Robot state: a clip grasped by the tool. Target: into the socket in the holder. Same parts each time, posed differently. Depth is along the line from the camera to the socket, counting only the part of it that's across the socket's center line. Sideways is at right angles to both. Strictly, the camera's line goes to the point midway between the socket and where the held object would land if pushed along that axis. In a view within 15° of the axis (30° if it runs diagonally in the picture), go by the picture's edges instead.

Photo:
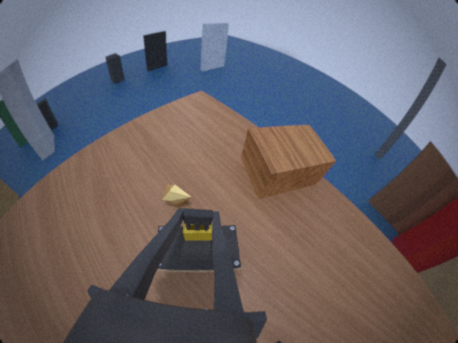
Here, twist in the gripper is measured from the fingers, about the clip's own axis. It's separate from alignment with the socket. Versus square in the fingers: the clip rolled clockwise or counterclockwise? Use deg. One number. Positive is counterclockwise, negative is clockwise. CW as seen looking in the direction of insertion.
5
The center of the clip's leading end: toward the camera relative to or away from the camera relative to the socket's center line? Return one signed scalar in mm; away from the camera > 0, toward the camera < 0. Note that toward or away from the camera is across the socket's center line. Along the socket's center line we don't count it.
-1.8
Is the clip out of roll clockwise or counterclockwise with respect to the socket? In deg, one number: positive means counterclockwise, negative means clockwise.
-2
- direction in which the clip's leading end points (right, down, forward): [-0.19, 0.68, 0.71]

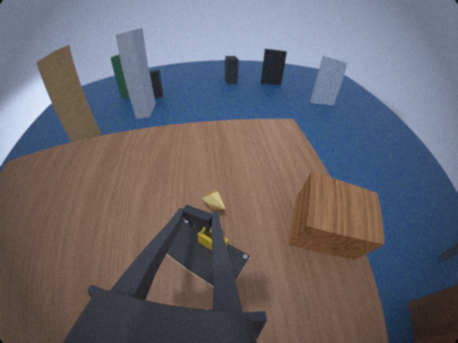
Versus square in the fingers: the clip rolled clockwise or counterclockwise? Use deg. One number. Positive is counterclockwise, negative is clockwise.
-18
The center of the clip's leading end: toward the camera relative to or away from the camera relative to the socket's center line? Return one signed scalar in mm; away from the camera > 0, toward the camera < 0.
5.1
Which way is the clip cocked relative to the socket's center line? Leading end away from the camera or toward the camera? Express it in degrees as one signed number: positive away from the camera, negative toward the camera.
1
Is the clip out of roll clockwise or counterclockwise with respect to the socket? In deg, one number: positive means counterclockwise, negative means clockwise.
13
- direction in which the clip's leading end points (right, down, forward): [-0.07, 0.71, 0.70]

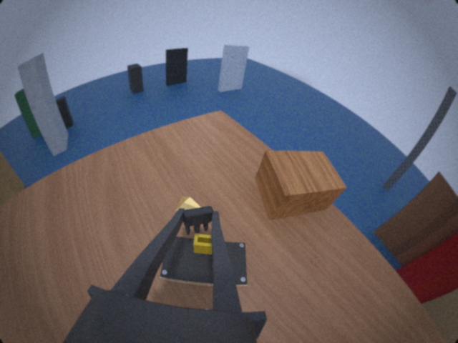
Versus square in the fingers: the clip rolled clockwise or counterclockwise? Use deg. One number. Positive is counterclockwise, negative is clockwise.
23
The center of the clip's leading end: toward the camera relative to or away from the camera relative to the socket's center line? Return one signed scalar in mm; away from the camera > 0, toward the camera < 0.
5.4
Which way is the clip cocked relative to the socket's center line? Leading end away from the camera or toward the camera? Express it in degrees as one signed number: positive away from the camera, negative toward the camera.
-3
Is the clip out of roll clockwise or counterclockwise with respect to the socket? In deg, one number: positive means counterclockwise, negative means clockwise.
23
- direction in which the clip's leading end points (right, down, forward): [-0.19, 0.79, 0.59]

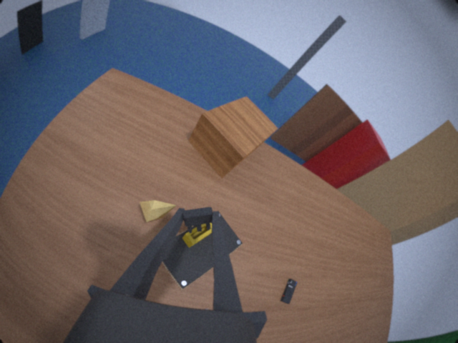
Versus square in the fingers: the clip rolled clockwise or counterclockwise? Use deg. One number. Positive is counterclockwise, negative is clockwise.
16
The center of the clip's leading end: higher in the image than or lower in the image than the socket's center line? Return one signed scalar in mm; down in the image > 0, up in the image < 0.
-1.2
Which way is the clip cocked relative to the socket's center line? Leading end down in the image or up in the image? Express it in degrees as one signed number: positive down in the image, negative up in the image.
11
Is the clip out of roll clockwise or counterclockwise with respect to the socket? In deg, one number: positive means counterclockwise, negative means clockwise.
-28
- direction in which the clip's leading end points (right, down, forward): [-0.09, 0.73, 0.68]

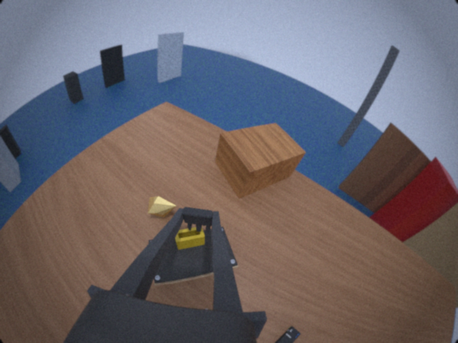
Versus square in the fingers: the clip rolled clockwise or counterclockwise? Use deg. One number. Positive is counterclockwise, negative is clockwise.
-4
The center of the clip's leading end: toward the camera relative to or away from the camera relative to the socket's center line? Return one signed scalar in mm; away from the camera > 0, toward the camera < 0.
1.3
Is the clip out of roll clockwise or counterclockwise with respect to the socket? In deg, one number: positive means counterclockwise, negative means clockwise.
-23
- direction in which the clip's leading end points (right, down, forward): [-0.09, 0.73, 0.68]

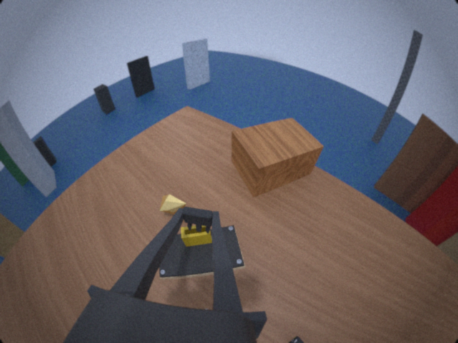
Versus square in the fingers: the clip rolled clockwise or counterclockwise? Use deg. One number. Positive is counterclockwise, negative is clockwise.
-5
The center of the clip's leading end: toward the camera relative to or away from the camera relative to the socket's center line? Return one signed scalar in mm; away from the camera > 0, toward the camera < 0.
-4.2
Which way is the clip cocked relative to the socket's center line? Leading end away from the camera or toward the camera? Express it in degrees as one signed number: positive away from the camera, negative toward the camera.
4
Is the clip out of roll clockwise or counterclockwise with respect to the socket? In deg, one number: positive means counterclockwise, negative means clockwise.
-17
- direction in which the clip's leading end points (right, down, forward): [-0.09, 0.73, 0.68]

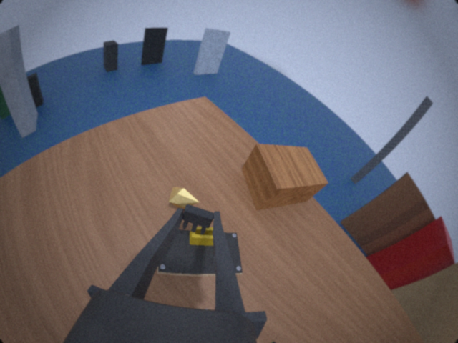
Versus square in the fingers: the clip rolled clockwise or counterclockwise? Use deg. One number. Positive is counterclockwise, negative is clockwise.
-7
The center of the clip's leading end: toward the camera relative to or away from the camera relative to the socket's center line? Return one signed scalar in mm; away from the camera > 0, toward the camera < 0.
-6.9
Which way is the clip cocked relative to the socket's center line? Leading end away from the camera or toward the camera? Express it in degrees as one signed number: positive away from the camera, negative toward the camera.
-5
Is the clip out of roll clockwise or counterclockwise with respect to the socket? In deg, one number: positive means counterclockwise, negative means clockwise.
-15
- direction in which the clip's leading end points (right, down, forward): [-0.32, 0.74, 0.59]

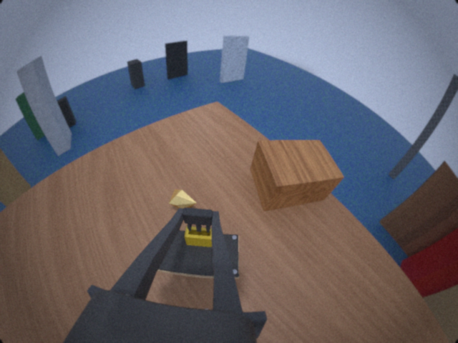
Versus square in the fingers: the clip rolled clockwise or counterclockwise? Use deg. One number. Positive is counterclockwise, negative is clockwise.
0
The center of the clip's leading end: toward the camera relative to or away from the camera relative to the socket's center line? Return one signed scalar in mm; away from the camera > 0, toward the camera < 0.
0.0
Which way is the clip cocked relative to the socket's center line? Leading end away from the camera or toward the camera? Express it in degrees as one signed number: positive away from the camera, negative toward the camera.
0
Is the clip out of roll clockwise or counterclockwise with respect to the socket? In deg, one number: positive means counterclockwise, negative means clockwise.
0
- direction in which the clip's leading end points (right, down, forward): [-0.09, 0.73, 0.68]
